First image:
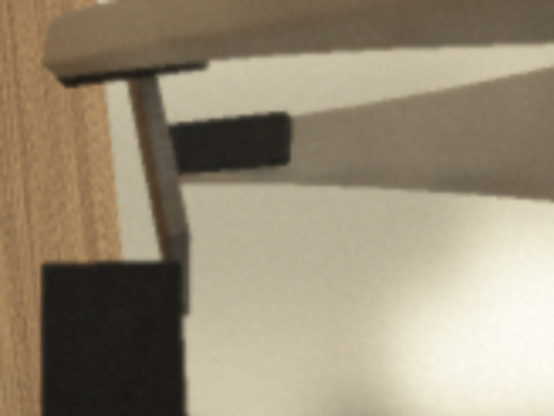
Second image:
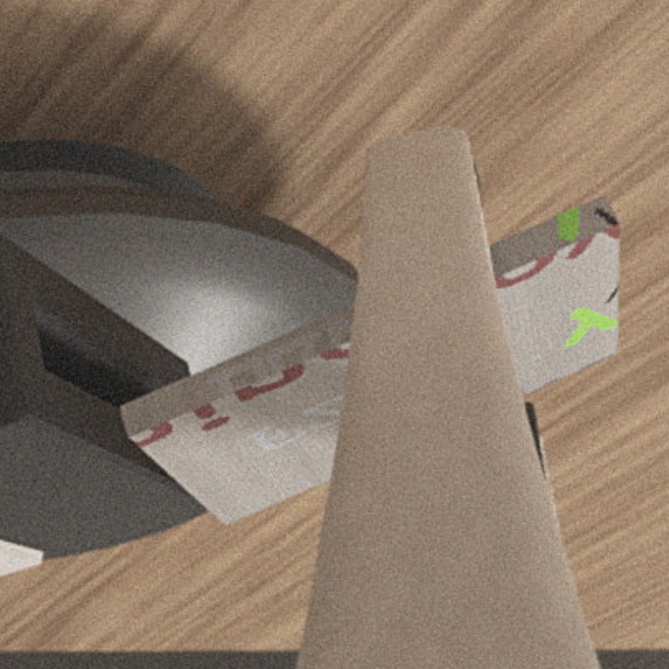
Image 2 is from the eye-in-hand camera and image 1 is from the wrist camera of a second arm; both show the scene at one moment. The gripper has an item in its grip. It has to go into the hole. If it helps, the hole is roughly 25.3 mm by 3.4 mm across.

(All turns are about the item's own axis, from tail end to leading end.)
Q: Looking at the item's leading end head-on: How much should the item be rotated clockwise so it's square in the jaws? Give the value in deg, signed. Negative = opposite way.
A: -23
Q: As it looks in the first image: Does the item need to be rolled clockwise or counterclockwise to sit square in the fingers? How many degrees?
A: Counterclockwise, 23°
